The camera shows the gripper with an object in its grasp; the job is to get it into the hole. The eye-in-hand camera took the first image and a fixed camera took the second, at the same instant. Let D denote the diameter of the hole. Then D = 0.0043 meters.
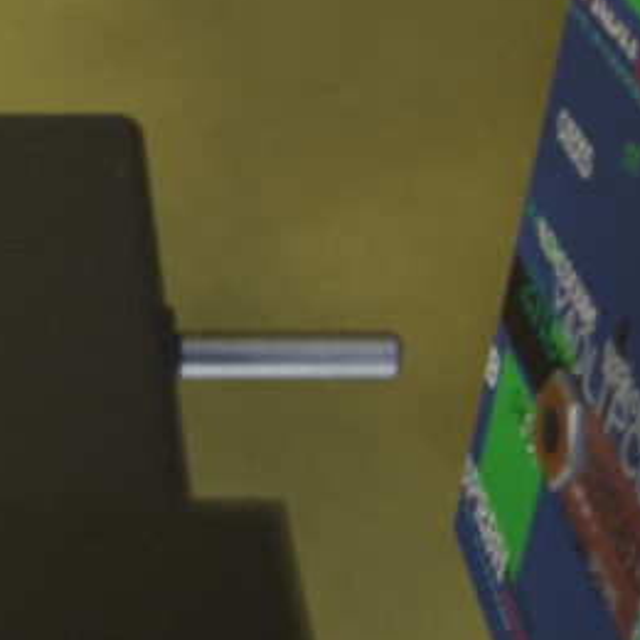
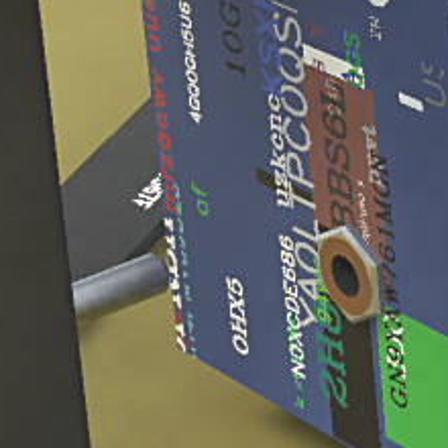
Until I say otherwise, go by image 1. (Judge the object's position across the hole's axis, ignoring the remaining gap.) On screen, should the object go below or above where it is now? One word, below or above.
below

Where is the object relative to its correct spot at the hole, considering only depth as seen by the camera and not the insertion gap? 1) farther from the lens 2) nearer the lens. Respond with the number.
2

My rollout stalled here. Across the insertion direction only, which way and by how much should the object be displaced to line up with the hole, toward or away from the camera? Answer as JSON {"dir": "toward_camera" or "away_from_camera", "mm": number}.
{"dir": "away_from_camera", "mm": 7.4}
